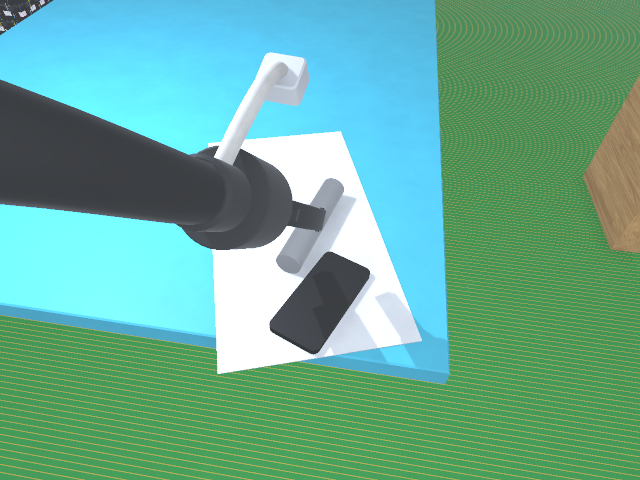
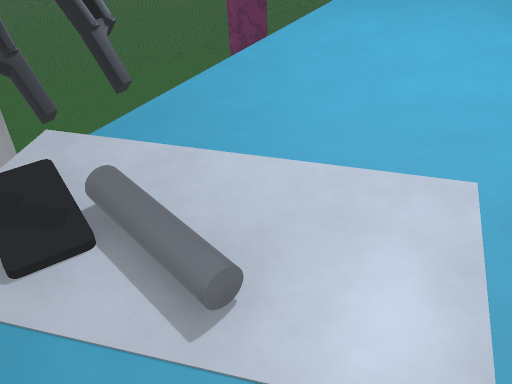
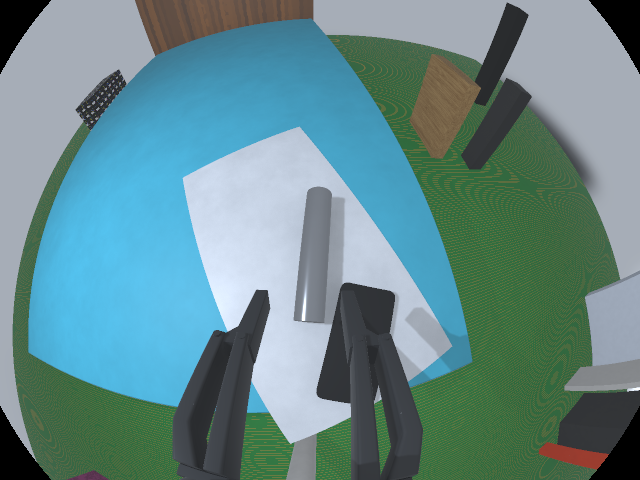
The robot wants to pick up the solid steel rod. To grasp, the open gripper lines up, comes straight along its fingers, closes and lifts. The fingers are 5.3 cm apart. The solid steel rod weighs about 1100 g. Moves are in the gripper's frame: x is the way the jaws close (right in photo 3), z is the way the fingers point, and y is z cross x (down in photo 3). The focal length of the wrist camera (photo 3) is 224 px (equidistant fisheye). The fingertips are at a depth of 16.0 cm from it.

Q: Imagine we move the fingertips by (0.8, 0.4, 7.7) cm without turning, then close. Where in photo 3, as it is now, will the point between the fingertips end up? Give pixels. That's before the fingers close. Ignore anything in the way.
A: (315, 259)

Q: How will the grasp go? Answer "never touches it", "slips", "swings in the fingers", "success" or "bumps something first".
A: slips

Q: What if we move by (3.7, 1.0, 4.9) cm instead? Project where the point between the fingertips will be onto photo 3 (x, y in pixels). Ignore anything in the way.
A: (346, 277)

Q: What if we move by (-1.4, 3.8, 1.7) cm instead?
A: (291, 322)

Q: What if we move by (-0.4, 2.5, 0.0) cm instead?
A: (300, 324)

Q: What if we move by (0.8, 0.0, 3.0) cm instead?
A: (315, 279)
